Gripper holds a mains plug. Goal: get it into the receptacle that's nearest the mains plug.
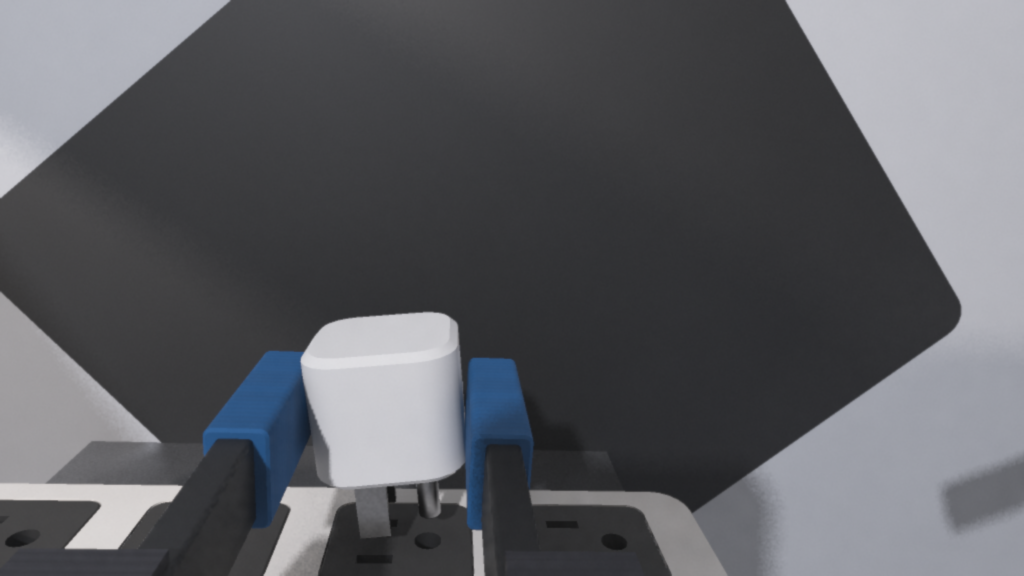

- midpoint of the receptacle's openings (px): (401, 540)
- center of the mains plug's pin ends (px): (403, 516)
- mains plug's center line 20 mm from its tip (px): (394, 433)
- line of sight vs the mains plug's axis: 57°
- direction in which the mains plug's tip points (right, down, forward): [0.06, 0.96, 0.26]
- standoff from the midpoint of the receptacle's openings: 6 mm
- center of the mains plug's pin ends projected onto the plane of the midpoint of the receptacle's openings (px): (402, 539)
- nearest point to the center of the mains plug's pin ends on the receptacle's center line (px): (401, 517)
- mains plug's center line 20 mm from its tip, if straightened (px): (405, 433)

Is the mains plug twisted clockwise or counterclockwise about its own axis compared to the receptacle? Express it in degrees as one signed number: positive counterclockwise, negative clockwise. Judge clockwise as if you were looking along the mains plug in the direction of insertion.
0

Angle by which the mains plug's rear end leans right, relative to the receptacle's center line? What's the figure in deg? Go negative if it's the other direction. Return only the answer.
-7

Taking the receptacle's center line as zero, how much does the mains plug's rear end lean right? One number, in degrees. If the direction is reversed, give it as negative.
-7

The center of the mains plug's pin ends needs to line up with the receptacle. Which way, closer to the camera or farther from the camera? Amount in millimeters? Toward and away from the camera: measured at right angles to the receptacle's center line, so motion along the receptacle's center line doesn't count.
1 mm closer
